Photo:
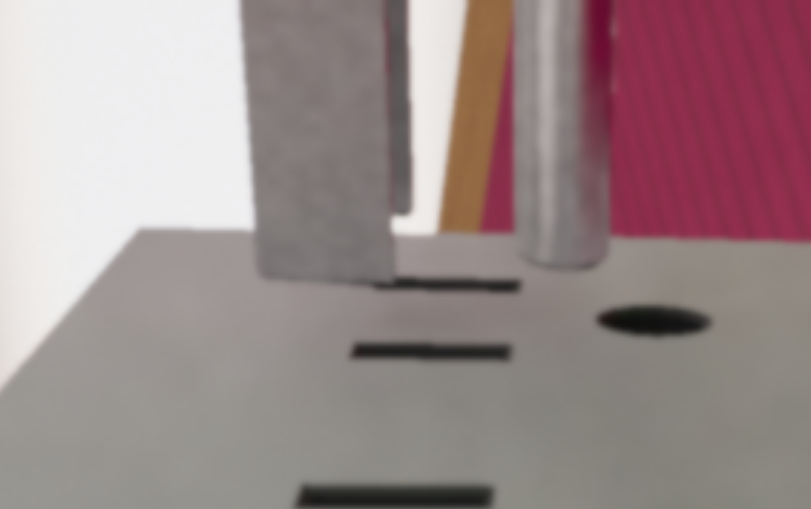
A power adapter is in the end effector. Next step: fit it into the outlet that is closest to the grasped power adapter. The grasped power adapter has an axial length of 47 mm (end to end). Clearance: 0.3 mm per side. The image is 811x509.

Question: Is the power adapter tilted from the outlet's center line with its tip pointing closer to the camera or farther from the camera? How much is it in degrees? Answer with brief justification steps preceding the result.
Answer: If it were straight, the power adapter would be seen about 76° from end-on
It's seen about 74° from end-on
Its tail end leans 76 - 74 = 2° closer to the camera, so its tip points farther from the camera
=> 2° farther
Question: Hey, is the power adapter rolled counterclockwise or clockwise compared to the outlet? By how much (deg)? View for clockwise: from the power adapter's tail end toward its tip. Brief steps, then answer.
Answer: Across its tip, its midline runs from (278, 240) to (607, 264)
Matched to the outlet, that would run from (278, 240) to (607, 264)
So it's rolled about 0°
=> 0°
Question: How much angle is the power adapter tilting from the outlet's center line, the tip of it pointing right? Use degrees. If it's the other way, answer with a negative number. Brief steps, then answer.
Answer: Tip at (445, 252)
10 mm back along its center line: (441, 44)
If it were straight, that would be at (432, 42)
The difference has a component of 9.4 px right
At about 21.2 px/mm, that's 9.4 / 21.2 = 0.4 mm
Its tail end leans asin(0.4 / 10) = 2° that way, so its tip points left
=> -2
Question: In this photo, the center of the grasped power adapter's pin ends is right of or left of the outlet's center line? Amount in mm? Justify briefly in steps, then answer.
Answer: Tip at (445, 252), outlet at (541, 318)
Gap along the axis ≈ 3.3 mm
Pushed straight in, it lands at (449, 317)
Its miss has a component of 92.2 px left
Scale that way ≈ 19.54 px/mm
Offset = 92.2 / 19.54 = 4.7 mm
=> 4.7 mm left
